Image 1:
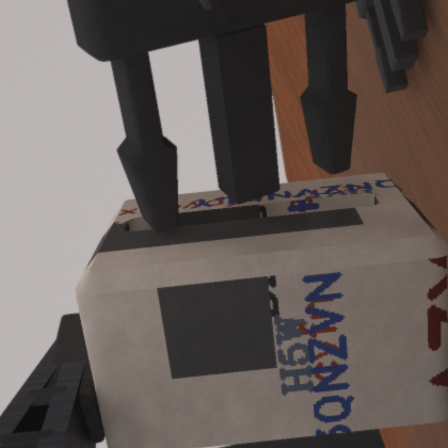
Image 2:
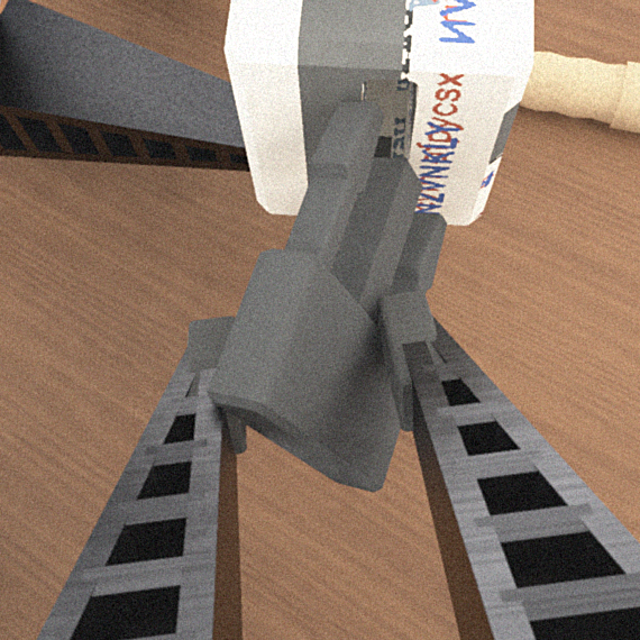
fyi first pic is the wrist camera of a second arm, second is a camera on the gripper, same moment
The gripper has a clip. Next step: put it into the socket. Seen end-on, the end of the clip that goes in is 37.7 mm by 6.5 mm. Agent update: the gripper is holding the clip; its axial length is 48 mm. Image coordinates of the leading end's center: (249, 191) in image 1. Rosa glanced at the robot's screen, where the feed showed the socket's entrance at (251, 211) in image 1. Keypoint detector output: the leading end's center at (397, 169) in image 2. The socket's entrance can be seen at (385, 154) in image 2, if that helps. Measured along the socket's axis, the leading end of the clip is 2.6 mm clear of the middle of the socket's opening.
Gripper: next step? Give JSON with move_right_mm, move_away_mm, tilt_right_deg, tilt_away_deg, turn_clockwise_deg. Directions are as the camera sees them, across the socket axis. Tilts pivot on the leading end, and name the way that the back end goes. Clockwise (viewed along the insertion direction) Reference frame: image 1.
{"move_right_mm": 0.0, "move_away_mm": -2.2, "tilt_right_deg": 0, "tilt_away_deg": 13, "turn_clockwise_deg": 25}
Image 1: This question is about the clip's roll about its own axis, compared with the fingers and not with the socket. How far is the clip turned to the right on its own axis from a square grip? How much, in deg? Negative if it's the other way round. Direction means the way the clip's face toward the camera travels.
24.8
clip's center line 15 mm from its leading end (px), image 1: (239, 99)
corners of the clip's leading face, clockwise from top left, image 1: (141, 215), (330, 155), (351, 168), (156, 233)
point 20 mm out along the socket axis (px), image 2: (377, 268)
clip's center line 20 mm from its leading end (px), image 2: (360, 280)
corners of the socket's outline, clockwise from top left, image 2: (362, 78), (420, 81), (401, 211), (358, 208)
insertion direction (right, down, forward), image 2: [0.09, -0.94, 0.32]
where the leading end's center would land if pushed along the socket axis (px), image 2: (398, 154)
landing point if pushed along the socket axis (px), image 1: (251, 208)
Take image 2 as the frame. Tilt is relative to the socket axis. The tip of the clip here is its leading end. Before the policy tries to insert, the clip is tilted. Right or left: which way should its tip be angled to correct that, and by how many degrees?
Left, 13.3 degrees
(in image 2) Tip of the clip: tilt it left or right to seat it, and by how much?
Left by 13.3°
